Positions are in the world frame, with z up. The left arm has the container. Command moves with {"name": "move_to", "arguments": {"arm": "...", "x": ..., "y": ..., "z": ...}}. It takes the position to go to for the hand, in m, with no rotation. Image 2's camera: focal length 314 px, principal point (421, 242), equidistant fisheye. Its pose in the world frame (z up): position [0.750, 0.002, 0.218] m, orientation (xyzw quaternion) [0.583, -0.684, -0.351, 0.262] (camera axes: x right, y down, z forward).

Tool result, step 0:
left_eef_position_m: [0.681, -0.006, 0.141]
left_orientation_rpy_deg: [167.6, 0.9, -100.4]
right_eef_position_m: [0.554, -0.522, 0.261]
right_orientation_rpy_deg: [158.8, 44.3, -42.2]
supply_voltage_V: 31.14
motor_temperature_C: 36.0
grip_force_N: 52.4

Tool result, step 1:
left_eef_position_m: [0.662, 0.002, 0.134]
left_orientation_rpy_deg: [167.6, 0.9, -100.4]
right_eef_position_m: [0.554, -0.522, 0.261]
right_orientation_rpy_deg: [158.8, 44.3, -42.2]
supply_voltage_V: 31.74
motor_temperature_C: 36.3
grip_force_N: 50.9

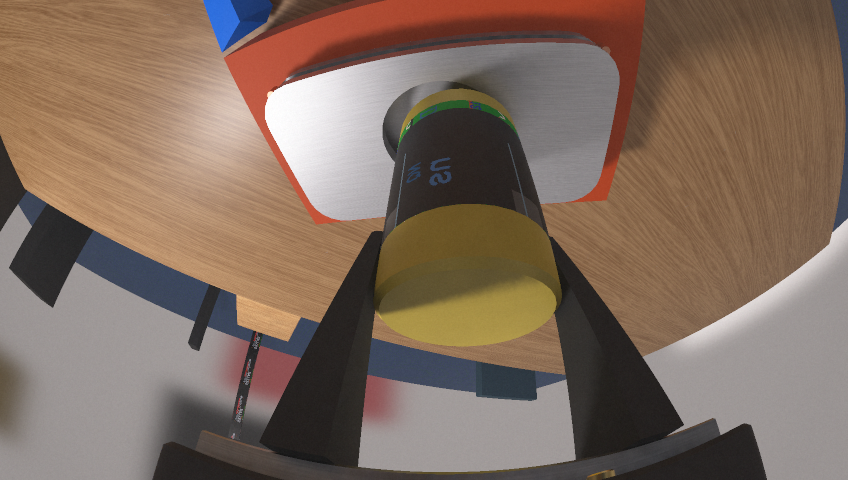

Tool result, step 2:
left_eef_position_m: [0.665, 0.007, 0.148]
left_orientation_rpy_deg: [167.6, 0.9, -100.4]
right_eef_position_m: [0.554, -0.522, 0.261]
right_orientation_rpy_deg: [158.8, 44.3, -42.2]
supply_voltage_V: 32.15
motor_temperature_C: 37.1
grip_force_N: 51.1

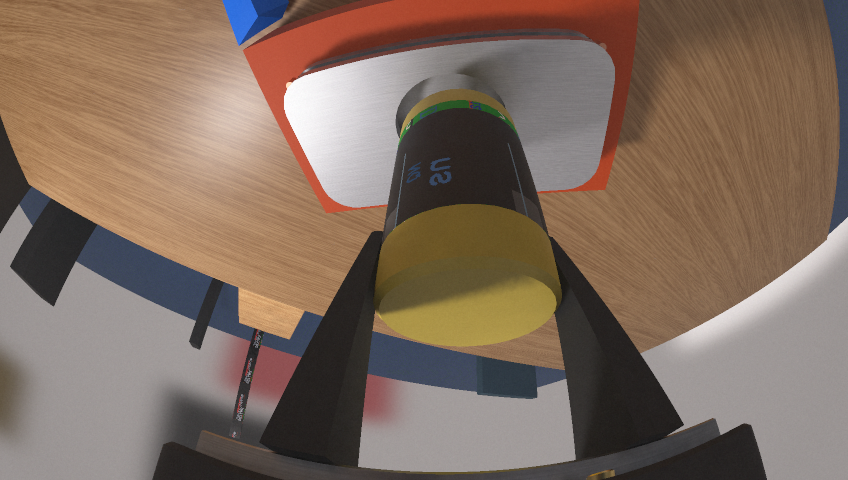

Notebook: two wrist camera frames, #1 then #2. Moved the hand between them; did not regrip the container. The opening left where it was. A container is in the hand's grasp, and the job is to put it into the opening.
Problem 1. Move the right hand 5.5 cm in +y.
{"name": "move_to", "arguments": {"arm": "right", "x": 0.554, "y": -0.467, "z": 0.261}}
